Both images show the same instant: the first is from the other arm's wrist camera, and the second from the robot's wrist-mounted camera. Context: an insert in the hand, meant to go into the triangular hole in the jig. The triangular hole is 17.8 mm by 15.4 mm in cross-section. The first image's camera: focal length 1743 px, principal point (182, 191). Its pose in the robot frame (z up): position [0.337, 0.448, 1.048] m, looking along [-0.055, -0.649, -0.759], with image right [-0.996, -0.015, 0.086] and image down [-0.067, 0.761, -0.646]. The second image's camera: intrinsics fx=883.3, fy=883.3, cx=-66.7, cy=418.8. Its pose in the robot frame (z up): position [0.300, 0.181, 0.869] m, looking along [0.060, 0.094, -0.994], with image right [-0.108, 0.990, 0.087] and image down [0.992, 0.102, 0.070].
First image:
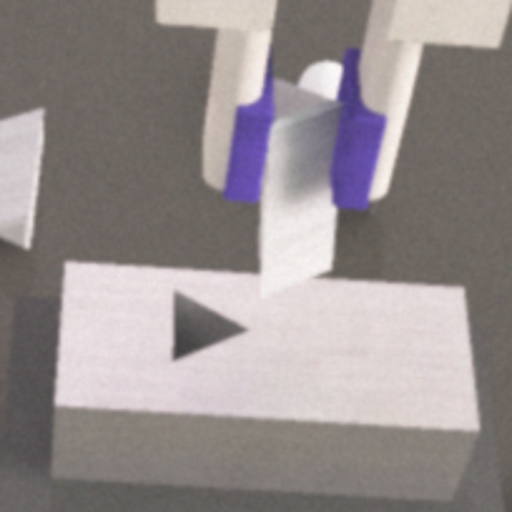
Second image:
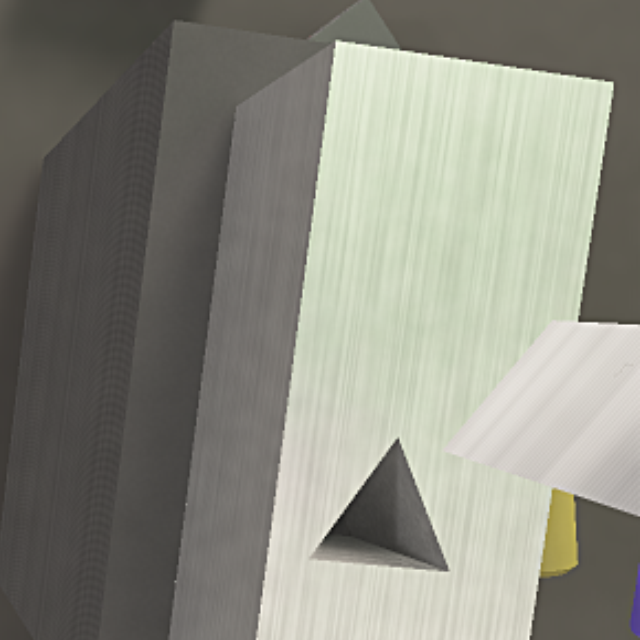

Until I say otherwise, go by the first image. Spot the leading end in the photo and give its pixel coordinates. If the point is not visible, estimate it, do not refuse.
(283, 272)
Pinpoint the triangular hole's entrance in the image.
(199, 326)
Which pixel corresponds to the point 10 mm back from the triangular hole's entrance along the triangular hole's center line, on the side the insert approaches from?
(203, 296)
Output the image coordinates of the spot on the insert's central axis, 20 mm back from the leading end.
(288, 196)
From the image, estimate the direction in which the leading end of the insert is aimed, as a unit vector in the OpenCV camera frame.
[0.00, 0.73, 0.69]
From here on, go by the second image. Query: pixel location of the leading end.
(525, 412)
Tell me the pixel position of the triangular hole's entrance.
(385, 523)
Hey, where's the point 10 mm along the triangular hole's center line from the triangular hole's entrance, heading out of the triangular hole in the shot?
(441, 540)
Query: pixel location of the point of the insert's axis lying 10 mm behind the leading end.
(600, 428)
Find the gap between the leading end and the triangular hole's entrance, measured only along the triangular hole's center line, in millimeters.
19
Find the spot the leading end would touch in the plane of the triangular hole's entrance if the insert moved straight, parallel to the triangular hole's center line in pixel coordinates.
(402, 402)
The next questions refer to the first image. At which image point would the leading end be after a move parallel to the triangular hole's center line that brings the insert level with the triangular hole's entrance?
(271, 331)
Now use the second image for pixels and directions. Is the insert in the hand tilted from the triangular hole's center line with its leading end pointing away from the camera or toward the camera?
Away
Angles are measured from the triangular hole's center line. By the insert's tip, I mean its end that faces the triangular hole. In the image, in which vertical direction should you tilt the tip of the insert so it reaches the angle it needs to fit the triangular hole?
Down
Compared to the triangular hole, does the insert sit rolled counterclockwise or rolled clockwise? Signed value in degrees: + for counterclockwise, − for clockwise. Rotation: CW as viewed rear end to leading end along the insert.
0
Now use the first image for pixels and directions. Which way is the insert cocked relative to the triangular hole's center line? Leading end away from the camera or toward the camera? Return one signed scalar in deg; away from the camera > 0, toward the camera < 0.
-5
